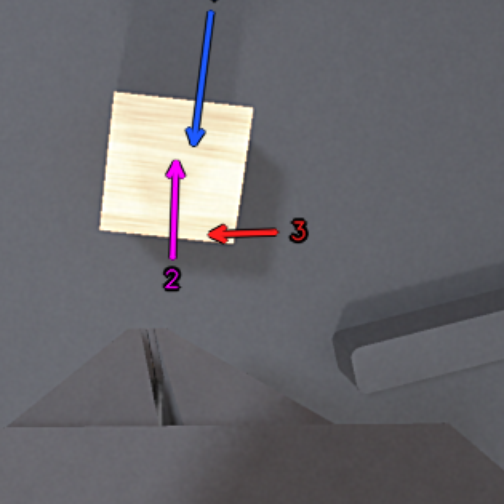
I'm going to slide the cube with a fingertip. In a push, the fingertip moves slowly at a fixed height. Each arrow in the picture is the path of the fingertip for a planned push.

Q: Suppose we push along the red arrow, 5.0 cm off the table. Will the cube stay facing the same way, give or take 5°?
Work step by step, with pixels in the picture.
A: The push goes from (275, 232) to (211, 234).
In the picture, it goes mostly left.
The center of mass is at (167, 165). Projected to the push's height, it's at (173, 168).
The push's line passes below the center of mass.
Pushing left, below the center of mass, turns it clockwise.
Answer: No.
